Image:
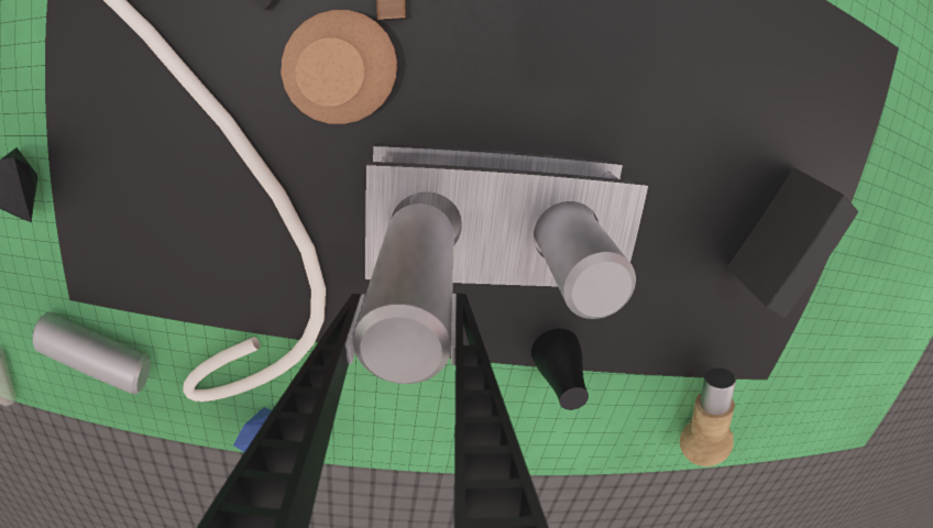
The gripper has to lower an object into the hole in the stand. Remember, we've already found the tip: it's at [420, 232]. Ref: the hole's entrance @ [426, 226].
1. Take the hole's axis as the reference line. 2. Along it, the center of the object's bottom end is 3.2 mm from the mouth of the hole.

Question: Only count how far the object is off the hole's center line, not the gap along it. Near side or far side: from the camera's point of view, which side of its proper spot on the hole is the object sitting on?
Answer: Far side
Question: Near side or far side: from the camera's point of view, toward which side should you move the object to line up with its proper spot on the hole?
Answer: Near side
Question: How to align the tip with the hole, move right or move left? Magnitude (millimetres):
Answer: 1.9 mm right
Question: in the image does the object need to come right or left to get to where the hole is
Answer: right
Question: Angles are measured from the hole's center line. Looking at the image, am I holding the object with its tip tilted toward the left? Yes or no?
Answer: No
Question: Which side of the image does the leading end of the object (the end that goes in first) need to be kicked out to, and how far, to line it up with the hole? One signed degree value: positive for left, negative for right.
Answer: 4°
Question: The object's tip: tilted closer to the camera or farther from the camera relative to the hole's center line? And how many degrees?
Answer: 0°
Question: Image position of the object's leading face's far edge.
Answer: [421, 257]
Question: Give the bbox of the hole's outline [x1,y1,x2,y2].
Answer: [390, 192, 462, 258]
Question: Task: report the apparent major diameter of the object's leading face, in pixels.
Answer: 54
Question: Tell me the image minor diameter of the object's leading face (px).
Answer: 49
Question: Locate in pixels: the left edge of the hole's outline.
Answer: [390, 226]
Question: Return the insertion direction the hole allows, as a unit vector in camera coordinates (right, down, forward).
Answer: [-0.07, -0.46, 0.88]
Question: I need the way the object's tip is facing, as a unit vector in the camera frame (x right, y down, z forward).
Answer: [0.00, -0.46, 0.89]
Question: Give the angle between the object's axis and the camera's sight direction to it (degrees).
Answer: 24
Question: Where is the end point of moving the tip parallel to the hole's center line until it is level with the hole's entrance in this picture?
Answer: [420, 229]
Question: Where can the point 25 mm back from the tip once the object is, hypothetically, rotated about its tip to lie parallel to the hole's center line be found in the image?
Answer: [420, 267]
